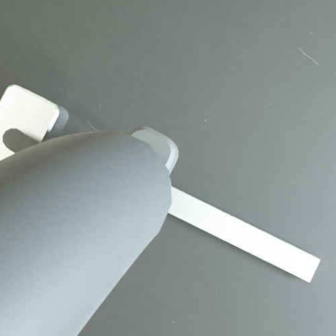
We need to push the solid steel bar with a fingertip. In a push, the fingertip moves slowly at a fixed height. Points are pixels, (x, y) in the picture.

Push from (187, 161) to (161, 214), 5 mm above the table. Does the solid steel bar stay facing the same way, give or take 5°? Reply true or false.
false
